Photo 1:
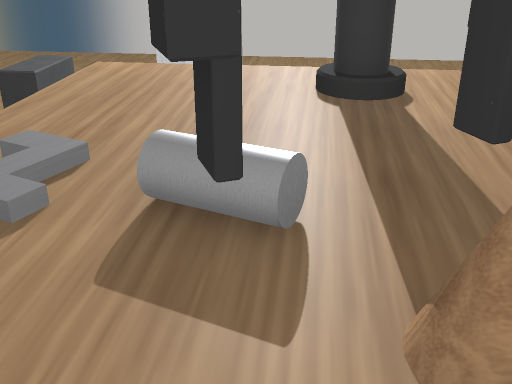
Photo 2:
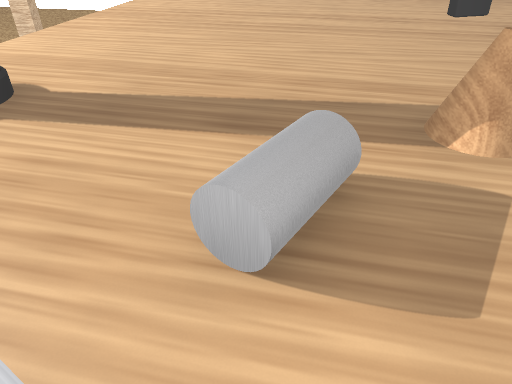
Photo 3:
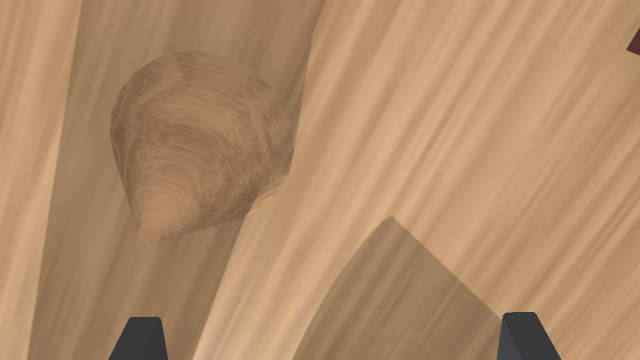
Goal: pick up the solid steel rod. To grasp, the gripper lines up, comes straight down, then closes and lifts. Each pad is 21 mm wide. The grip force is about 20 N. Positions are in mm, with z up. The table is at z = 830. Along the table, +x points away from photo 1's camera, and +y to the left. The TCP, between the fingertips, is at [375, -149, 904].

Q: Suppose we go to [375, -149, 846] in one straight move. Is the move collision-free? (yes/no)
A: no
